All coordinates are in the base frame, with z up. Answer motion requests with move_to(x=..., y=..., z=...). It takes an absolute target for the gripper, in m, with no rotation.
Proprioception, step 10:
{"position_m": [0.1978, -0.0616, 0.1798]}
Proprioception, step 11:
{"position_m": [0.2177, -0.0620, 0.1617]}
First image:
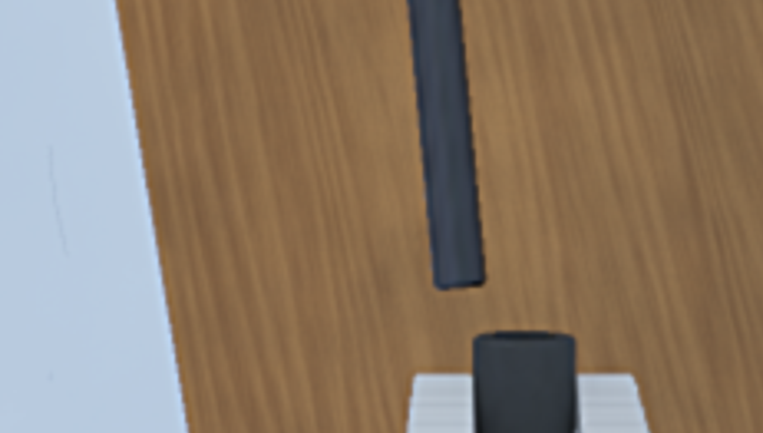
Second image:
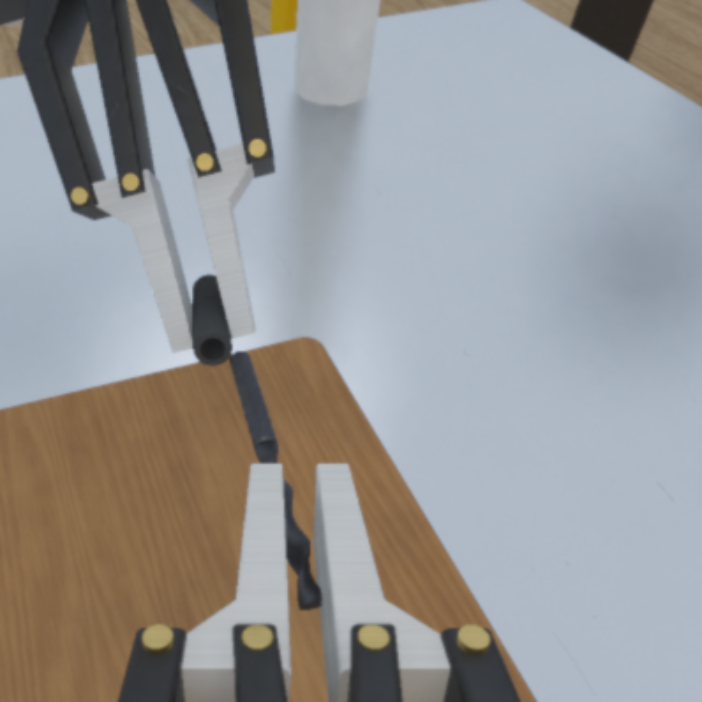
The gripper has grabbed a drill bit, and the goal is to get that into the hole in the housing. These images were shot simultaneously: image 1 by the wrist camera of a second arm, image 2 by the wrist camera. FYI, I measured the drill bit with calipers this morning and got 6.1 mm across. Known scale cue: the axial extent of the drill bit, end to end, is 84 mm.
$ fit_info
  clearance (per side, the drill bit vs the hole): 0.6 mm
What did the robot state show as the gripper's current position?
[0.2177, -0.0620, 0.1617]
